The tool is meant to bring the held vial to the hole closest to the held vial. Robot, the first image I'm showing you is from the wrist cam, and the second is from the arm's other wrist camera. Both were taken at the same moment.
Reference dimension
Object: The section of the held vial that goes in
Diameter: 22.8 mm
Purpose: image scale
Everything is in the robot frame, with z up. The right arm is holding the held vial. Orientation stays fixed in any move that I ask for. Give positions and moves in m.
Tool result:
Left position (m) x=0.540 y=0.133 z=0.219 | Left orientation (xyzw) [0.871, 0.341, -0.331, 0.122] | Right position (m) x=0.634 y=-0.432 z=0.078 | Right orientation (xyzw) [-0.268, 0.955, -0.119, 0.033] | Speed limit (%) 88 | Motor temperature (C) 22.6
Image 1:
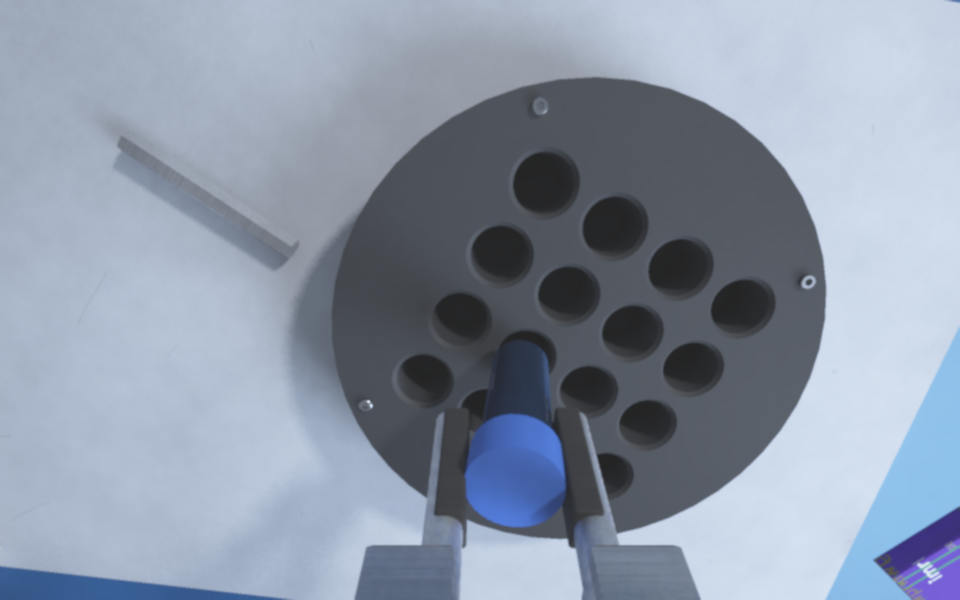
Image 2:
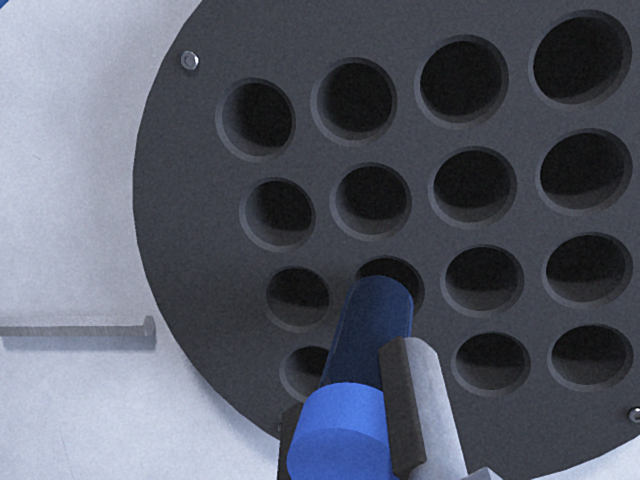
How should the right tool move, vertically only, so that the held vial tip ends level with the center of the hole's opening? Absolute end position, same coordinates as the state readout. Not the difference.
x=0.634 y=-0.432 z=0.073
